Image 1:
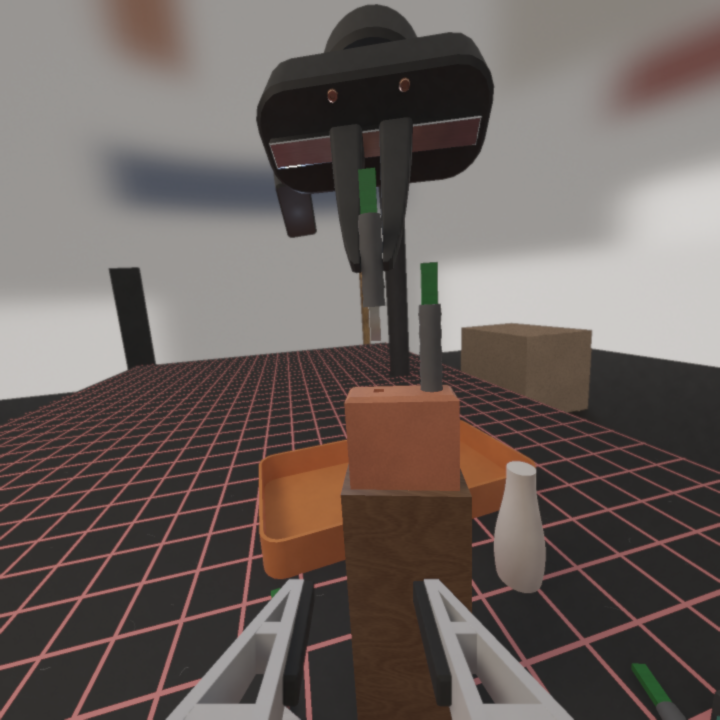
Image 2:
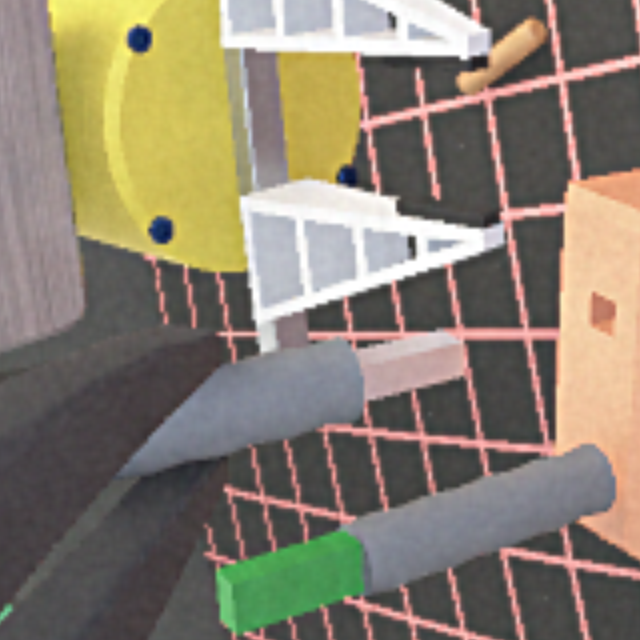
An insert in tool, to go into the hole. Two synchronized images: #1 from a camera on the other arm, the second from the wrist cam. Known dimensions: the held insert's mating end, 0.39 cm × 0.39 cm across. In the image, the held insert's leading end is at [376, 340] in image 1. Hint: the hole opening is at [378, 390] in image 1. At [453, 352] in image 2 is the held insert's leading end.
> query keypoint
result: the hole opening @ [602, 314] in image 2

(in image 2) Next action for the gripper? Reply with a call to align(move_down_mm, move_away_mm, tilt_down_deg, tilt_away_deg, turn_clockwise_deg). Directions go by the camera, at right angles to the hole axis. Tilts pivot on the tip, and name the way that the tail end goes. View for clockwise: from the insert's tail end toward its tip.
align(0.0, 0.0, 0, 0, 0)
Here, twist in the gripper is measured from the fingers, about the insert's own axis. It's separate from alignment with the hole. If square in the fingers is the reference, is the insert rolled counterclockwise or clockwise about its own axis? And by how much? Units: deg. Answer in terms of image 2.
Unclear from this view: somewhere between 14° clockwise and 30° counterclockwise. A closer look or another angle would help.
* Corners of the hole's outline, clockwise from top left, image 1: [373, 389], [384, 388], [383, 392], [373, 392]
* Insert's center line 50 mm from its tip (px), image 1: [368, 205]
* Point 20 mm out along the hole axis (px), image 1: [376, 341]
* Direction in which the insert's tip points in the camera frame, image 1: [0.07, 0.98, 0.16]
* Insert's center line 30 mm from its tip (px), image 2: [191, 416]
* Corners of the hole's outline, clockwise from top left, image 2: [591, 291], [615, 302], [613, 337], [589, 325]
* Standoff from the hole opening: 21 mm
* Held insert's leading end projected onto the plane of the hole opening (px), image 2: [602, 314]
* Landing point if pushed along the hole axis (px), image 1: [378, 390]
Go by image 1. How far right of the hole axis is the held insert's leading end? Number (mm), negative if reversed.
0
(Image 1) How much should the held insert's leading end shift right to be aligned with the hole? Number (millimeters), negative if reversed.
0
